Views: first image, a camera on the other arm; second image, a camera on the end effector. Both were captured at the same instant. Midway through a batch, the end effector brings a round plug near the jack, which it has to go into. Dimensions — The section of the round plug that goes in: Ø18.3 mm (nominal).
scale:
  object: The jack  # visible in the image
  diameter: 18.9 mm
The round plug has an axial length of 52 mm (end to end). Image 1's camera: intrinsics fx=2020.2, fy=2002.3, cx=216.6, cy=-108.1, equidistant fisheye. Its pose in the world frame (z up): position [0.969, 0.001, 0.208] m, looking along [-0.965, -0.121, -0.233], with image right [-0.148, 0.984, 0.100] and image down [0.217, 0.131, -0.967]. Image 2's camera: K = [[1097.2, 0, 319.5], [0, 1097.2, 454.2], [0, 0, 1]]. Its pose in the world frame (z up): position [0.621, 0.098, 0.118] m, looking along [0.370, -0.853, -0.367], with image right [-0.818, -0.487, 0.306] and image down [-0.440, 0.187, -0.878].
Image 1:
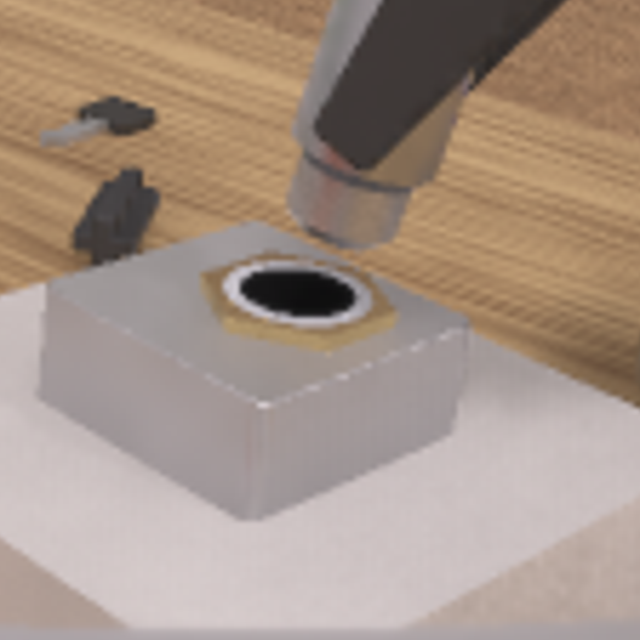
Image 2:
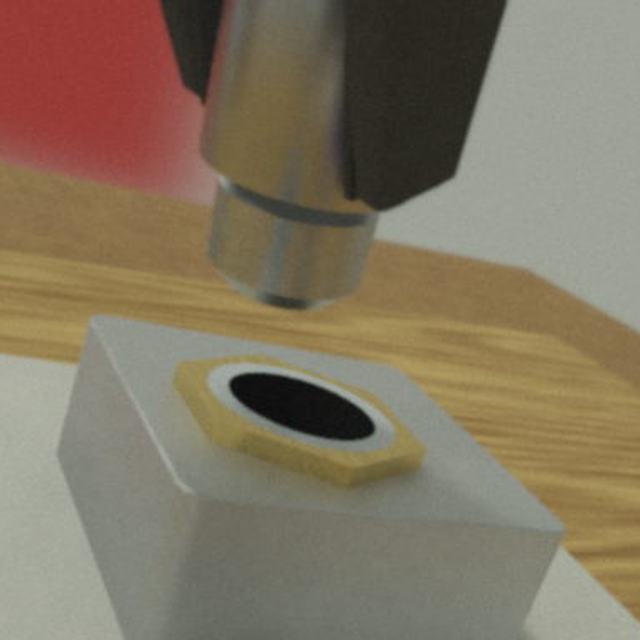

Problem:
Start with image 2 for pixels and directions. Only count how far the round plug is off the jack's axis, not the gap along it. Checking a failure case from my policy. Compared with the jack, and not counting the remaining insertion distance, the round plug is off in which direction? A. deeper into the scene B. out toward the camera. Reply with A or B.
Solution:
B
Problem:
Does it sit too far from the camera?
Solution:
No.
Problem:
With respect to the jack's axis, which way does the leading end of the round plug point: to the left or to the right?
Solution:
right
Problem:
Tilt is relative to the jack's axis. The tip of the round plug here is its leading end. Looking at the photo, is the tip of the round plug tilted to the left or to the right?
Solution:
To the right.
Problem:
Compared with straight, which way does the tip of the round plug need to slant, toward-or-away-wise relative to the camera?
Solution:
Toward the camera
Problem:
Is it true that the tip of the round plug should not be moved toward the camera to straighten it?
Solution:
No
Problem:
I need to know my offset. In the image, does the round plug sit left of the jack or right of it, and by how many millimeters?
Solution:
Left of it, 7.0 mm
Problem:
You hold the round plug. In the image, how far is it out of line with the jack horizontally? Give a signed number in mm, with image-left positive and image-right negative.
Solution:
+7.0 mm
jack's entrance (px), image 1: [298, 292]
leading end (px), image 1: [335, 230]
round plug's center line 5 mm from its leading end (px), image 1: [345, 202]
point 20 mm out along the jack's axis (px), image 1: [313, 178]
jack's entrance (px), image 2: [302, 405]
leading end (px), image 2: [279, 284]
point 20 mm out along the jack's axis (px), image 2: [354, 250]
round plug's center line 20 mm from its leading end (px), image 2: [317, 113]
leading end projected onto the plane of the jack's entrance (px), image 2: [245, 392]
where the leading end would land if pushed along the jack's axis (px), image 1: [325, 310]
